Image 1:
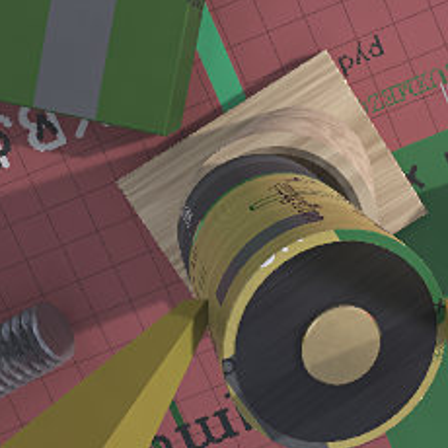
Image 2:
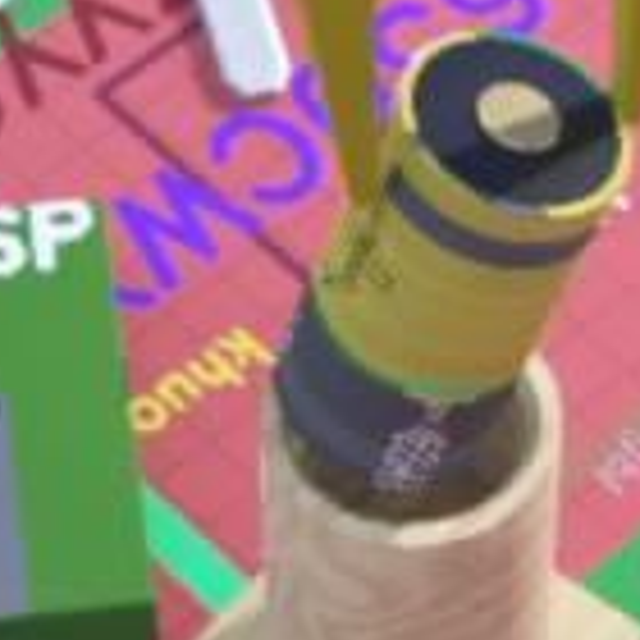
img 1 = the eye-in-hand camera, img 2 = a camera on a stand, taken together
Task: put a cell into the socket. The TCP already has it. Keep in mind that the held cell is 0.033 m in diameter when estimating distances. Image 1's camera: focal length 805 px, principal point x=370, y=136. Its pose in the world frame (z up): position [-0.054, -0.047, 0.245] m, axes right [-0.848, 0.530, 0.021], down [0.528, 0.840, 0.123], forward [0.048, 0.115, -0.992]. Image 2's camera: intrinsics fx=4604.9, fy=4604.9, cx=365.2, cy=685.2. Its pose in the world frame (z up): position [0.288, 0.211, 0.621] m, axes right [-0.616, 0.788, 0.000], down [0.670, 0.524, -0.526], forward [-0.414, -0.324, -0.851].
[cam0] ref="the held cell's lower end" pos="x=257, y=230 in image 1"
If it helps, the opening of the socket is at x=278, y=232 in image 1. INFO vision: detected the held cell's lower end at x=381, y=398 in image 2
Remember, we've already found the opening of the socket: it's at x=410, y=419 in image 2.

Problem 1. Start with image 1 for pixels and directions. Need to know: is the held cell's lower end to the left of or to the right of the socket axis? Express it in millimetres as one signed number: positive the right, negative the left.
-3.9

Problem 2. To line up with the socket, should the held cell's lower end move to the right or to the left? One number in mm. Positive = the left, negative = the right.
-3.9

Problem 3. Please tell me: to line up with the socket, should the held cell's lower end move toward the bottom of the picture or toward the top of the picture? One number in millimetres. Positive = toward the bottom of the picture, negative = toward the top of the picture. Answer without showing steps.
1.7

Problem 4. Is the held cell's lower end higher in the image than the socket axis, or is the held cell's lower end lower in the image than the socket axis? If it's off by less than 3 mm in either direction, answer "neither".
neither

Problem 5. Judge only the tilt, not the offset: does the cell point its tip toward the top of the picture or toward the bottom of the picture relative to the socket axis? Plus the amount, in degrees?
up, 2°

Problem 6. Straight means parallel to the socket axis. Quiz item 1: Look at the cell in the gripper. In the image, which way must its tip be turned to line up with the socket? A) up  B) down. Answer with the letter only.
B

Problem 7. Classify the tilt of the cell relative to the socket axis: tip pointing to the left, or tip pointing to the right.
left

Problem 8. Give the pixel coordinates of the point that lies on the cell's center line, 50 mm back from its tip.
x=319, y=315

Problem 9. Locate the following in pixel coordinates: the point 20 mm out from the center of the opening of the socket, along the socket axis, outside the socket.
x=268, y=257

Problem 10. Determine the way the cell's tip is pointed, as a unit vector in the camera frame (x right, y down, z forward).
[-0.32, -0.15, 0.93]

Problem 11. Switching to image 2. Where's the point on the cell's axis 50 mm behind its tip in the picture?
x=490, y=174

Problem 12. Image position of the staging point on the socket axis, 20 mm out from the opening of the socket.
x=411, y=338

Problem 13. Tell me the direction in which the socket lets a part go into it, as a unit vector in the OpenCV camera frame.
[0.00, 0.53, 0.85]

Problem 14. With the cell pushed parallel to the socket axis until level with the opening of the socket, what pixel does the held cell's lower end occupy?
x=381, y=417

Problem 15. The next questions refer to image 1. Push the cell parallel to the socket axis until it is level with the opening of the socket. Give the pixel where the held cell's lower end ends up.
x=260, y=224

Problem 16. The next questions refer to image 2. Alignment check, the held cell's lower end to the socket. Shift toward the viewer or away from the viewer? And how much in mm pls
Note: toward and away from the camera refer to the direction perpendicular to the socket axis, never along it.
toward, 0.2 mm

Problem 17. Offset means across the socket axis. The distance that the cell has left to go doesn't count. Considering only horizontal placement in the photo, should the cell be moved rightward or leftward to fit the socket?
It should be moved rightward.

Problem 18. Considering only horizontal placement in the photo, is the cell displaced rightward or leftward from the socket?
It's displaced leftward.
